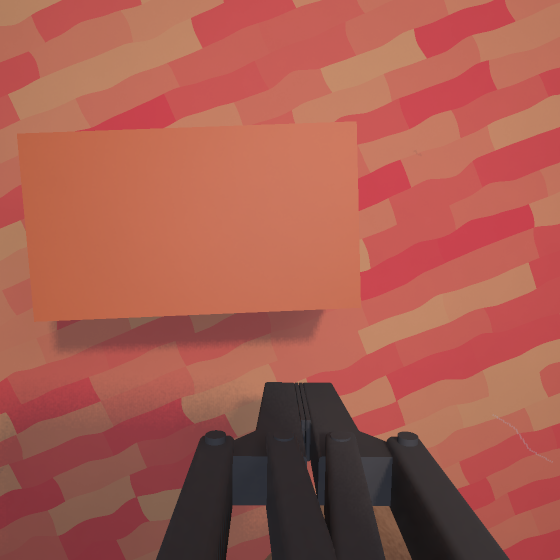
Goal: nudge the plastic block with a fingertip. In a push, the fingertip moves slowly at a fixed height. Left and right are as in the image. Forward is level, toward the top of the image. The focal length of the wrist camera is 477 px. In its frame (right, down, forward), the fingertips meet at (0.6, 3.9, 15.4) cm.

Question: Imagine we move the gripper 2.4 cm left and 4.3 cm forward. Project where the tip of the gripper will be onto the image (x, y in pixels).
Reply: (220, 265)

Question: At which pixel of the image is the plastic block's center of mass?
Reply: (206, 224)

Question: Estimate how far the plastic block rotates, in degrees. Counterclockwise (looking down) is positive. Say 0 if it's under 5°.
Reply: 0
